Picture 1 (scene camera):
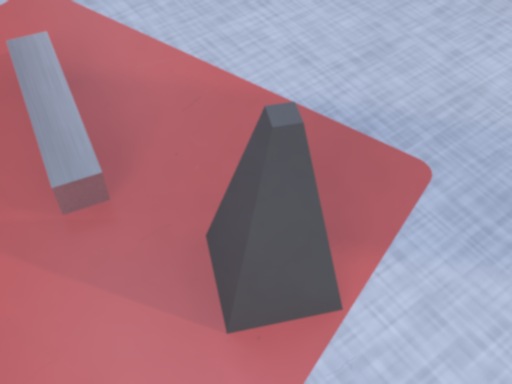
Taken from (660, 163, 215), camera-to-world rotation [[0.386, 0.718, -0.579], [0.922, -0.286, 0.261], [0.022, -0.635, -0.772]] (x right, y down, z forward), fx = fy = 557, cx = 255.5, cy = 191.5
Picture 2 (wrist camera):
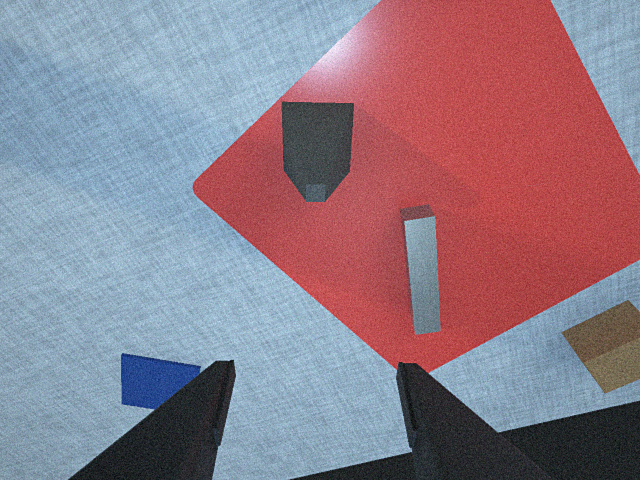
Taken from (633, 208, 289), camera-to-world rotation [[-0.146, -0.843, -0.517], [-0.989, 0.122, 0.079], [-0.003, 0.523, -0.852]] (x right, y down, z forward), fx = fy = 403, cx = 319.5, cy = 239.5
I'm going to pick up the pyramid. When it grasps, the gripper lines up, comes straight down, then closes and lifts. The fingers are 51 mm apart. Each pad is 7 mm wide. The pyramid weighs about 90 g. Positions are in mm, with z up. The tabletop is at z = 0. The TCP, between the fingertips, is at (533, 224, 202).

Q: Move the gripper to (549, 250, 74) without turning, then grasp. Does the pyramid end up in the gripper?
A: No

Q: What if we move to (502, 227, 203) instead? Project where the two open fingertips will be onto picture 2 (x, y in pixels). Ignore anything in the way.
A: (247, 430) and (391, 431)

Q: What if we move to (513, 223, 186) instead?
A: (258, 370) and (394, 371)

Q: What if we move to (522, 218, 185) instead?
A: (266, 349) and (405, 351)

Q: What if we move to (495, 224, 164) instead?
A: (272, 357) and (387, 358)
